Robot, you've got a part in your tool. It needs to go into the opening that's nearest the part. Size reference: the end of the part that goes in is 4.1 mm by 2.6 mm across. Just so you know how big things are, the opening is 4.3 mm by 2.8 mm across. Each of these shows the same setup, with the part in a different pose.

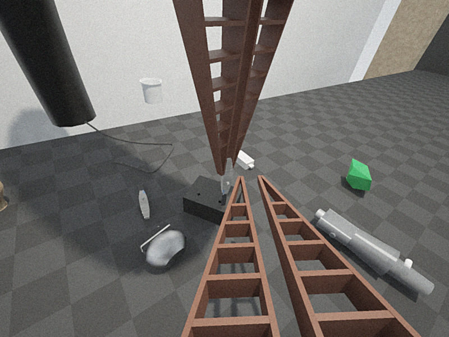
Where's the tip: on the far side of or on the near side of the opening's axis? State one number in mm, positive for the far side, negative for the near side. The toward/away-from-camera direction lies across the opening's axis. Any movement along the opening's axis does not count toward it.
-2.4

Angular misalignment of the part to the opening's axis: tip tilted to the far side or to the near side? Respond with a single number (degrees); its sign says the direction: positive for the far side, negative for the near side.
0.0

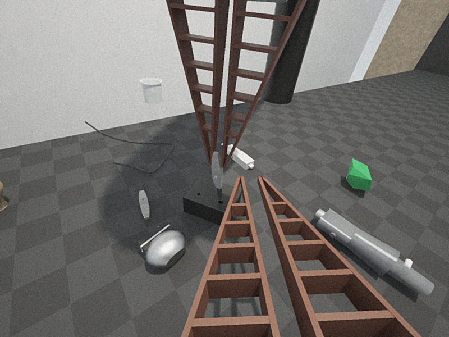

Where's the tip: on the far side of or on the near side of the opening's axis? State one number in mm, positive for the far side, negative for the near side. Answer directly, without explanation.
0.7

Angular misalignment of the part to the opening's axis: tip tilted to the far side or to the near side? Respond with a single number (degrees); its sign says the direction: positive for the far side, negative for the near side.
0.9

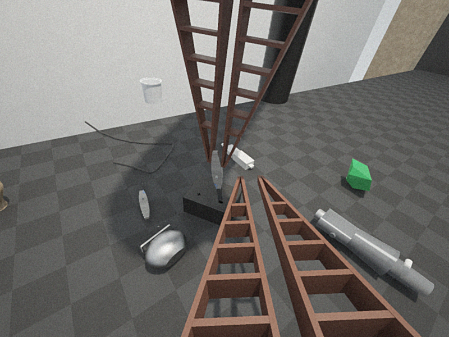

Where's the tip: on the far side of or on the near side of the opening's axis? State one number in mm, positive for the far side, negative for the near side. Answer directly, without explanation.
-3.0

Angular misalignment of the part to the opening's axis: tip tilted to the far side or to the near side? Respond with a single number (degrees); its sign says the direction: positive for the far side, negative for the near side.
0.9

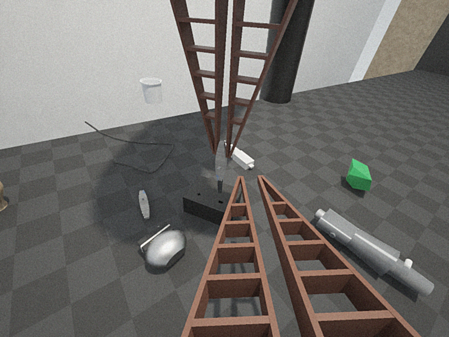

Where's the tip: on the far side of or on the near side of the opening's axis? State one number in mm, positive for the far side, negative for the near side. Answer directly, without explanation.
1.0

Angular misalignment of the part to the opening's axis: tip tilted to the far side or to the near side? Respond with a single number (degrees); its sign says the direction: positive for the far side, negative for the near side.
-0.8

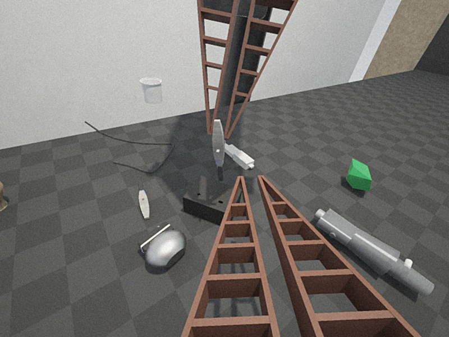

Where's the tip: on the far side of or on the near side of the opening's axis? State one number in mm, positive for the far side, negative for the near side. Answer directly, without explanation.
-3.2

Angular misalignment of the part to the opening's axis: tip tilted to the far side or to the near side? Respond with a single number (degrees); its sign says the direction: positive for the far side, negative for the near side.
-1.1

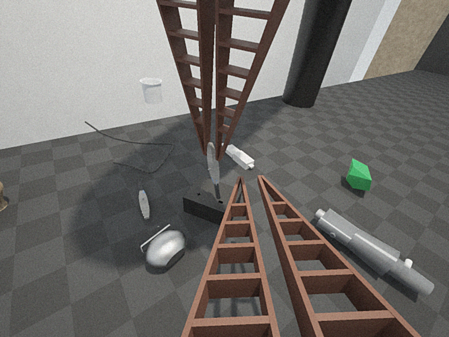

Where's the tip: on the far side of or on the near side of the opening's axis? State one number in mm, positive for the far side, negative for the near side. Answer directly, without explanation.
-1.4

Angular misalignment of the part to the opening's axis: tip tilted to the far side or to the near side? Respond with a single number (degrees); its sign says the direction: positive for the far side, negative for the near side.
-14.7

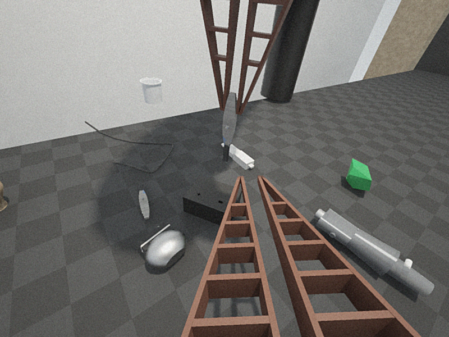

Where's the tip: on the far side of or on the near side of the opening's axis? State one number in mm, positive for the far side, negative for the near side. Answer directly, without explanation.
0.0

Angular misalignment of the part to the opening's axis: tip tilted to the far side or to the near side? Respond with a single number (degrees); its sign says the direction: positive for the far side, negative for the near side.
0.0

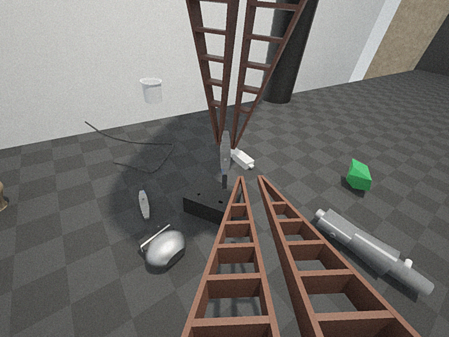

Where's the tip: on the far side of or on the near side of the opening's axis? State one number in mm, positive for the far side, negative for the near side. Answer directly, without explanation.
-2.2

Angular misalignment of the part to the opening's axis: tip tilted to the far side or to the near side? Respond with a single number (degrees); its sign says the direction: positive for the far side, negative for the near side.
-5.2
